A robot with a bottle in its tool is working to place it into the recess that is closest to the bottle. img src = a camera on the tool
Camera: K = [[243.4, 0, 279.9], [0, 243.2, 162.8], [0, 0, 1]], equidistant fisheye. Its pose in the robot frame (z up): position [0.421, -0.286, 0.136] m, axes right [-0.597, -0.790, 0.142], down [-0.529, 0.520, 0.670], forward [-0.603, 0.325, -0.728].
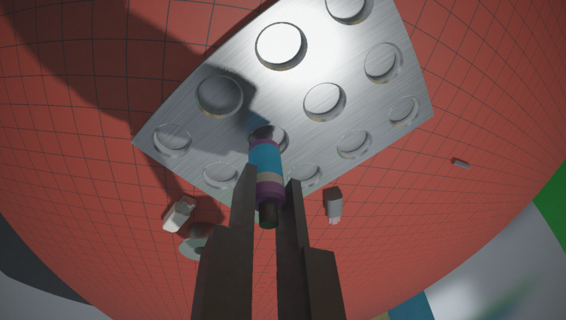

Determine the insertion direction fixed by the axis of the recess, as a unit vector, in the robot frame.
[0.00, 0.00, -1.00]
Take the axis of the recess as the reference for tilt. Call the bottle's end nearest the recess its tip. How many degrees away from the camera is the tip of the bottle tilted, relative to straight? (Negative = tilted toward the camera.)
-5°
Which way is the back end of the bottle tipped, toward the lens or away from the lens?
Away from the lens
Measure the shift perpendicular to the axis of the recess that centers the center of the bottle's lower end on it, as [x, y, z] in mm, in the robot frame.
[-0.4, -3.5, 0.0]
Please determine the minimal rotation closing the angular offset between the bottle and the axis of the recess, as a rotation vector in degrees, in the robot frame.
[6, 2, 0]
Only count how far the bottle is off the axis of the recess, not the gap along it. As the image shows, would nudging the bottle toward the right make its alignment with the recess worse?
No
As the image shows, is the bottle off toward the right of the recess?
No
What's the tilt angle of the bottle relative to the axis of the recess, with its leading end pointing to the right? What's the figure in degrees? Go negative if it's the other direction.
3
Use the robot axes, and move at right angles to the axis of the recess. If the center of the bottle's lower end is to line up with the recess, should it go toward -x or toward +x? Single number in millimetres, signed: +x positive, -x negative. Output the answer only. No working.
-0.4
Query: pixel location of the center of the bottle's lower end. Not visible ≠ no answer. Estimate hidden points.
(264, 148)
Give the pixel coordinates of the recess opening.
(268, 142)
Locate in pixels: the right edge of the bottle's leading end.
(276, 146)
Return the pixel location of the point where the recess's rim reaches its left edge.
(249, 145)
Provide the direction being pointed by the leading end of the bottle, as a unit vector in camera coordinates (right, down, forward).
[-0.09, -0.74, 0.67]
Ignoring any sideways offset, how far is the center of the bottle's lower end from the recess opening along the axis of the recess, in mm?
3.1 mm
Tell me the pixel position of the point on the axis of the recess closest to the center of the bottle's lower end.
(268, 145)
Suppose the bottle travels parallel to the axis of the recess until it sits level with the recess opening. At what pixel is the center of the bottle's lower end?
(263, 145)
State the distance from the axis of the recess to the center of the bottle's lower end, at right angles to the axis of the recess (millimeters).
3.5 mm
